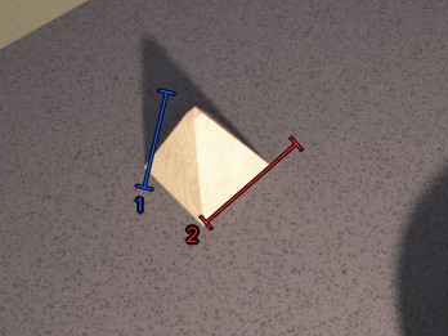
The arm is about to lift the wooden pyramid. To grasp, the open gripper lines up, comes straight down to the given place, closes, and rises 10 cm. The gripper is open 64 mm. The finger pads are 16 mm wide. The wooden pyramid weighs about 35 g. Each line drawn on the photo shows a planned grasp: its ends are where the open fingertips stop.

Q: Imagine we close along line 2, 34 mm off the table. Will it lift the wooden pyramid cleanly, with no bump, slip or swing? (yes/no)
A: no
